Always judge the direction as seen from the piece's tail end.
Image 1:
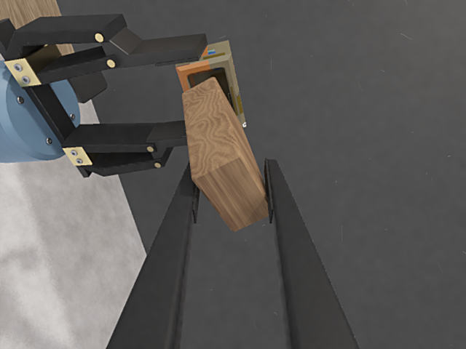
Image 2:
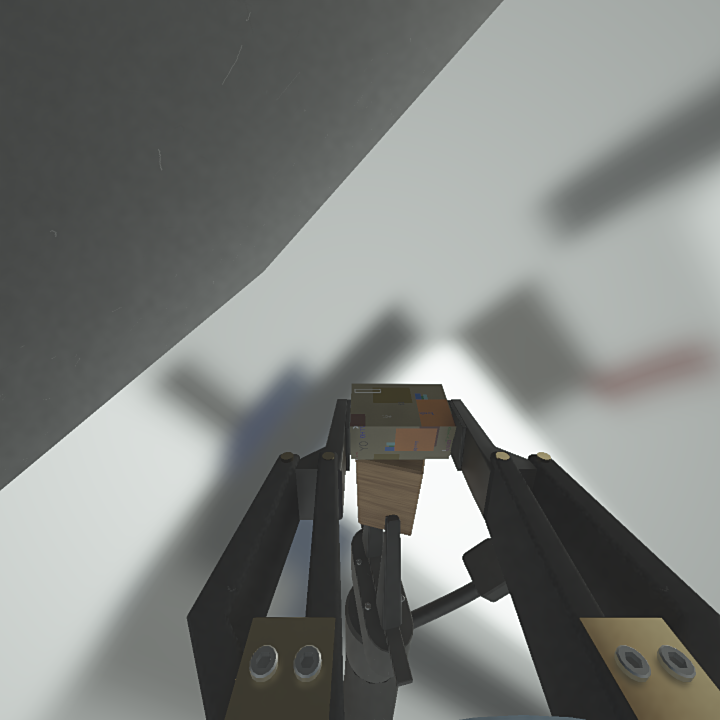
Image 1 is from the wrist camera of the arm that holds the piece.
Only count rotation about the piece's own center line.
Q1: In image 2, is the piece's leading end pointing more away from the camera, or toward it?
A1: toward
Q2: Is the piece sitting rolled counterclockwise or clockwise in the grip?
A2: counterclockwise
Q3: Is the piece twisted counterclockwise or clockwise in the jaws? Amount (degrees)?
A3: counterclockwise, 26°
